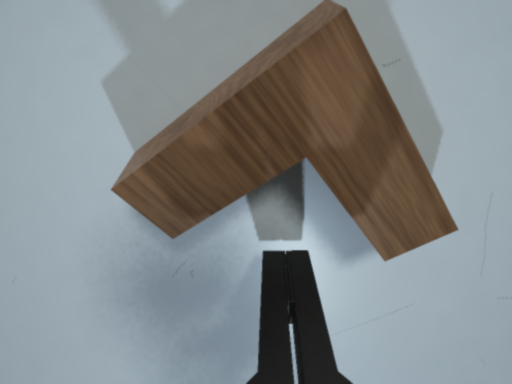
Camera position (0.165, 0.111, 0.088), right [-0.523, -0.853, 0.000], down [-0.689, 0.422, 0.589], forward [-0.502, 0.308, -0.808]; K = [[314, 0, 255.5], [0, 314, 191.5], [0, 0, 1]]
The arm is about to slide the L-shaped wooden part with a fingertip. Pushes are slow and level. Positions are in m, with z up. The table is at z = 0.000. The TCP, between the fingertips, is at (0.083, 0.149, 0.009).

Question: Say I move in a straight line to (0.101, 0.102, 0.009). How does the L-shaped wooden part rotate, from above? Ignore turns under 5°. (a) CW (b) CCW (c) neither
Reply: b
